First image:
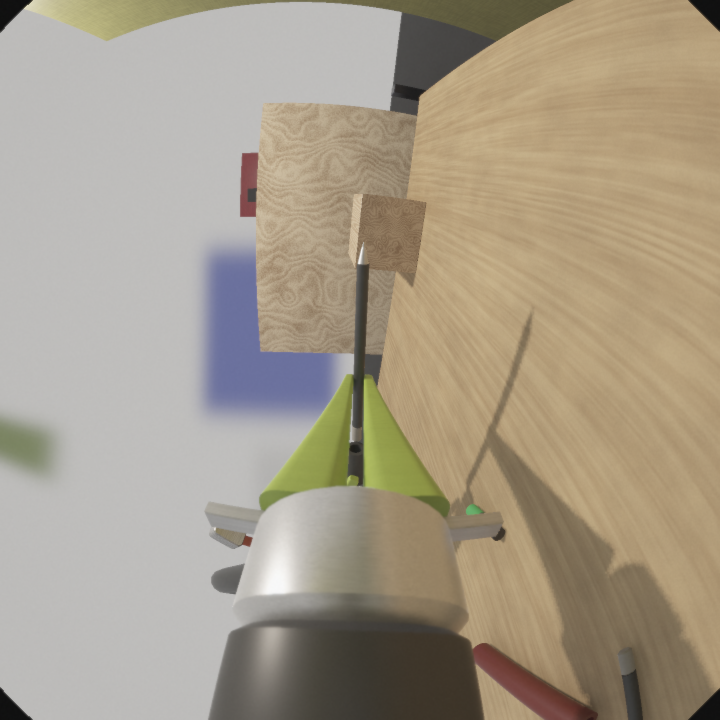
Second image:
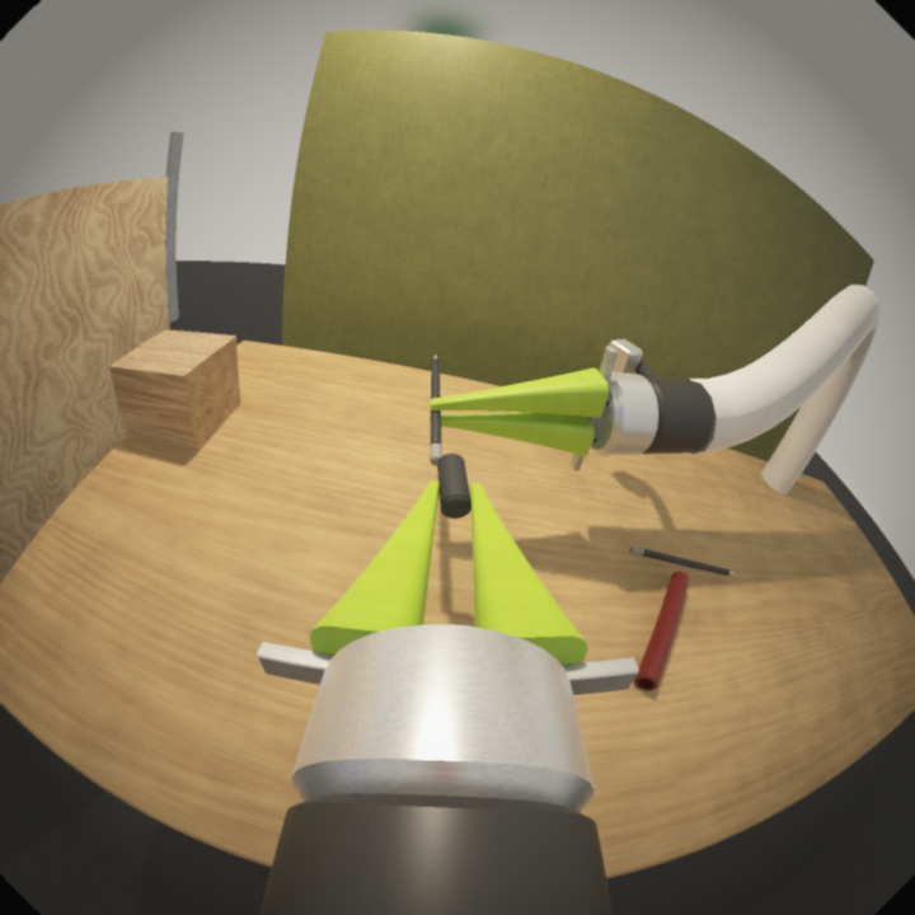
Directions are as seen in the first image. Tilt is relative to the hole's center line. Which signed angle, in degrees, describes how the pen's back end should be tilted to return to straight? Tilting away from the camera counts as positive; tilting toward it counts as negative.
+3°

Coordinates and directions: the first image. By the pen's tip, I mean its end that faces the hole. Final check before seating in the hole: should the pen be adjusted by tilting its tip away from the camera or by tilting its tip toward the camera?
It should be adjusted by tilting its tip 3° toward the camera.

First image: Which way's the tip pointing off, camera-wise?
Away from the camera.

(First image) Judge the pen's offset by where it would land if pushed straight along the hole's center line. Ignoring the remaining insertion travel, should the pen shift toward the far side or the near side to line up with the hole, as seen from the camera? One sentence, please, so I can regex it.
It should shift toward the near side.
